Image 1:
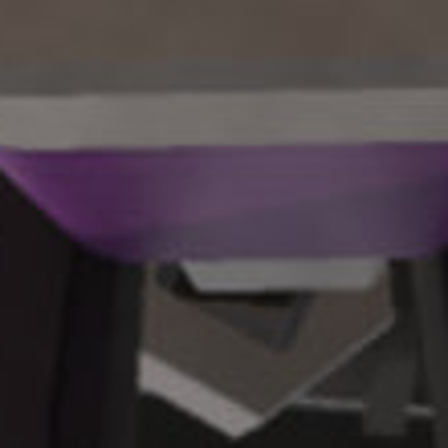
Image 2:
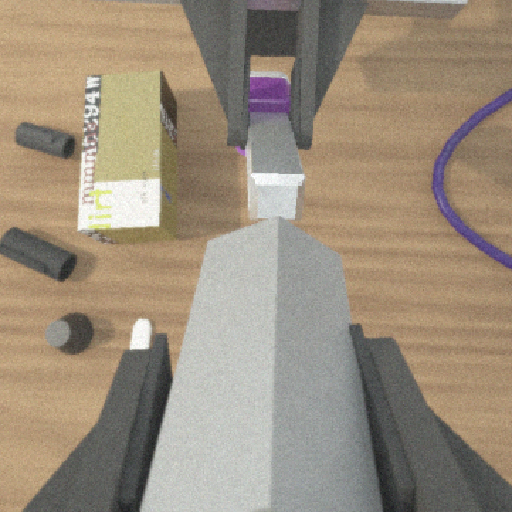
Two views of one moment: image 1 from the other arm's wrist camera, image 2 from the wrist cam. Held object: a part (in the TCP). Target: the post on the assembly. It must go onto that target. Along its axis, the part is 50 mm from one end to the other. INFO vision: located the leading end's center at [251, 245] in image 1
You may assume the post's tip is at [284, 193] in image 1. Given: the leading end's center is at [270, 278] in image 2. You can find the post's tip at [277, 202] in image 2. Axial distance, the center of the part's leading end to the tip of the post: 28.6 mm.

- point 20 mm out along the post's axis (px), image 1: [288, 231]
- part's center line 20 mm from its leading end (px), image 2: [266, 360]
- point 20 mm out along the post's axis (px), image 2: [284, 251]
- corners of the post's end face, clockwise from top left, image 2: [255, 181], [301, 182], [298, 222], [253, 221]
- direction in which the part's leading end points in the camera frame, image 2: [0.08, -0.43, 0.90]
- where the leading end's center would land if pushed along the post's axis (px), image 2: [263, 202]
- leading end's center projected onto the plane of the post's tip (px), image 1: [238, 193]
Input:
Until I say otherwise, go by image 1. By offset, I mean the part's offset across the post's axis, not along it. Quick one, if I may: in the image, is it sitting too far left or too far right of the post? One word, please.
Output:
left
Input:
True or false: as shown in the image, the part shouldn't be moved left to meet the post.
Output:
True
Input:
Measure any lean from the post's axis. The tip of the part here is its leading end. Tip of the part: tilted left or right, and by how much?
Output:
Right by 5°
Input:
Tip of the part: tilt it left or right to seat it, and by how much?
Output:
Left by 5°
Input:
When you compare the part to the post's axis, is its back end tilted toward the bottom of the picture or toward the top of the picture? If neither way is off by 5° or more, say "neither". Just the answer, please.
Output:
neither
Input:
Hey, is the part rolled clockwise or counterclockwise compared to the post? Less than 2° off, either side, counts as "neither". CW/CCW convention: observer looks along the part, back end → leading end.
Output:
counterclockwise
